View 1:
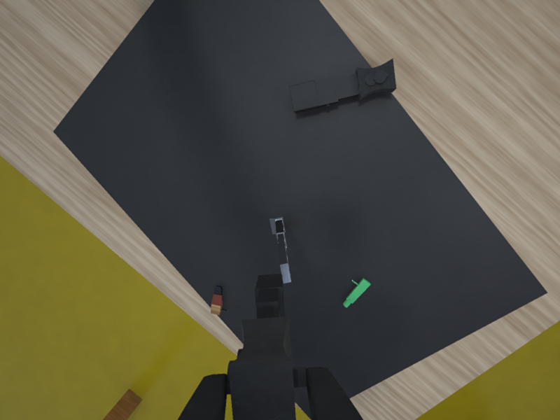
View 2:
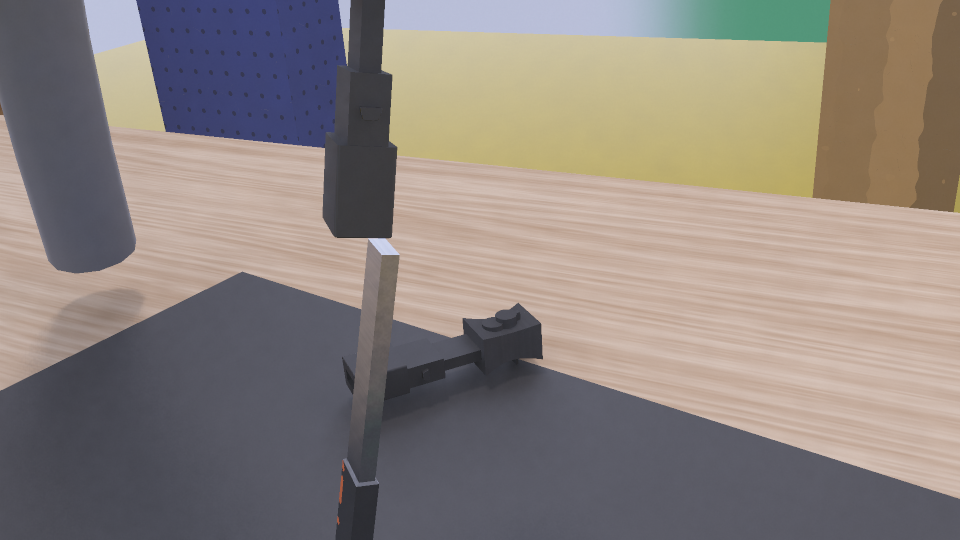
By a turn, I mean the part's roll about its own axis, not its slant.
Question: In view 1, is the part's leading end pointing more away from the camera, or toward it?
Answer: away
